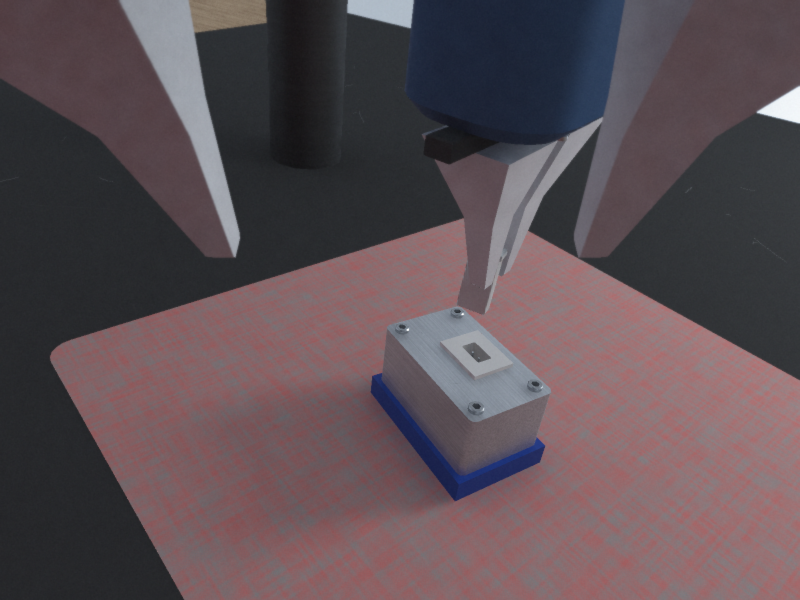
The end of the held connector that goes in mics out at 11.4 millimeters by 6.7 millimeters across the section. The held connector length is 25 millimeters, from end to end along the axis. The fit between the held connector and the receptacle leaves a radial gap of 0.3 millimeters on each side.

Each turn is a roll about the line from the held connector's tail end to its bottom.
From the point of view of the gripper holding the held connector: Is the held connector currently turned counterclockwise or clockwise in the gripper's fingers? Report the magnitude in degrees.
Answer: 11° counterclockwise
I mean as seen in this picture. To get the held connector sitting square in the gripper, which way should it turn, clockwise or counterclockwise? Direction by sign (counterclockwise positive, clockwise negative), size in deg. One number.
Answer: -11
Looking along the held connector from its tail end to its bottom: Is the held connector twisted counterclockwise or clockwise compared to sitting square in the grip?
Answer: counterclockwise
